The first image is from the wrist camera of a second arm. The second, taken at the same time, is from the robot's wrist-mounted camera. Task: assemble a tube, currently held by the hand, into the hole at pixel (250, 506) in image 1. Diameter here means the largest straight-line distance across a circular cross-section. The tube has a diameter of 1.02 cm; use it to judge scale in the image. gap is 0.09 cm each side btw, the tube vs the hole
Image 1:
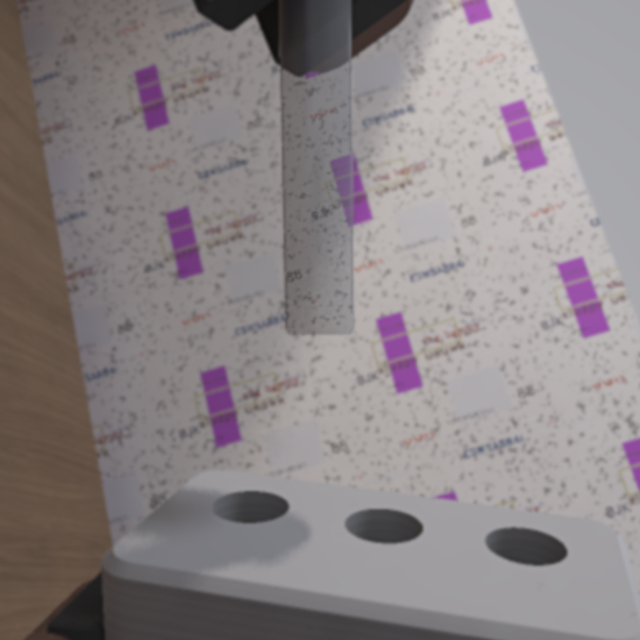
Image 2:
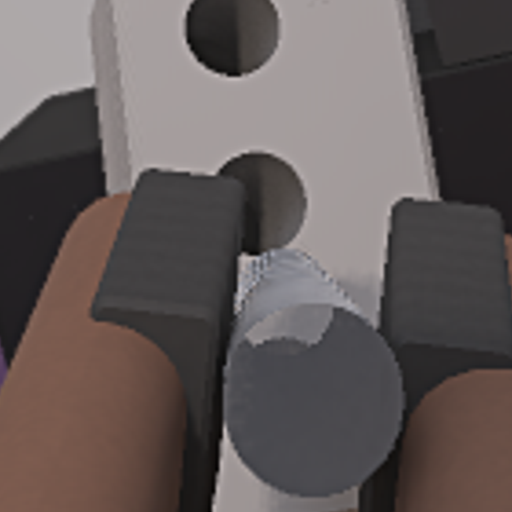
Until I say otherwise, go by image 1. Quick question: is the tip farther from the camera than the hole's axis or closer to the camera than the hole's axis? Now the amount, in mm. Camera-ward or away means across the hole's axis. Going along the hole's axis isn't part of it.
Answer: 0.7 mm farther
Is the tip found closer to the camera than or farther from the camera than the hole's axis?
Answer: farther
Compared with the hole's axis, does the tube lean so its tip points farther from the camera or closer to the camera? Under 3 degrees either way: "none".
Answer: closer
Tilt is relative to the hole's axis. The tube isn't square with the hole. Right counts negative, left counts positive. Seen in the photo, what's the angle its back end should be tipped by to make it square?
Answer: -3°
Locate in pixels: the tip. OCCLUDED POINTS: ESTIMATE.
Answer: [319, 334]
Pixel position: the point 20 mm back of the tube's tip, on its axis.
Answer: [317, 196]
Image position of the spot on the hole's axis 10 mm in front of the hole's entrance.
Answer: [251, 446]
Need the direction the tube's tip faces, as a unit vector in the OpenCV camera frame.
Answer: [0.01, 1.00, 0.10]
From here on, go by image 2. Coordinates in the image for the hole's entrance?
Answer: [283, 393]
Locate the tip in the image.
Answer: [283, 300]
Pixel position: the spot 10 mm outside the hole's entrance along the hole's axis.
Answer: [299, 392]
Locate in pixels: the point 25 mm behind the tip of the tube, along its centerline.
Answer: [289, 321]
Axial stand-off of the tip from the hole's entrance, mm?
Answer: 27.5 mm
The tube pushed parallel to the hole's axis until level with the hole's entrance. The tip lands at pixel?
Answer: [242, 315]
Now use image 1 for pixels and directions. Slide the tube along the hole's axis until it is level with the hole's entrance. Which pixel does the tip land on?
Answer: [313, 504]
